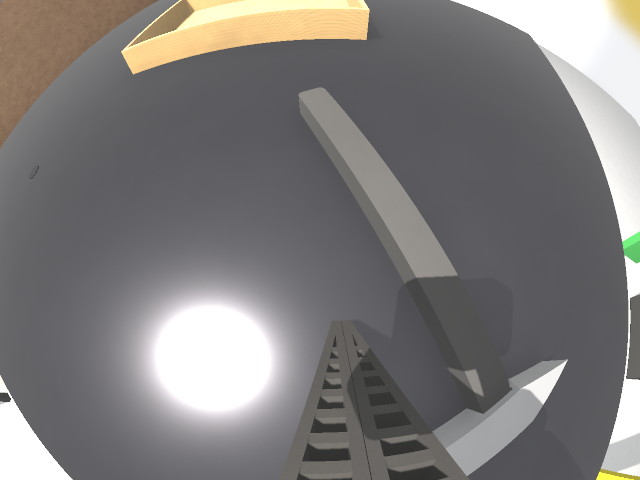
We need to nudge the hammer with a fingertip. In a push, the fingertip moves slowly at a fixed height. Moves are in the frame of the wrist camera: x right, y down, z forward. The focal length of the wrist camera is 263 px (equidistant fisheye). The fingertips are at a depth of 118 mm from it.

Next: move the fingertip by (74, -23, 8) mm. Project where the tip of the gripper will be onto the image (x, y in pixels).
(473, 271)

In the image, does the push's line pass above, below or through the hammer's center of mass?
Above it

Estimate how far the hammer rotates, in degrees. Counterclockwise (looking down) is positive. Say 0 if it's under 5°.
-28
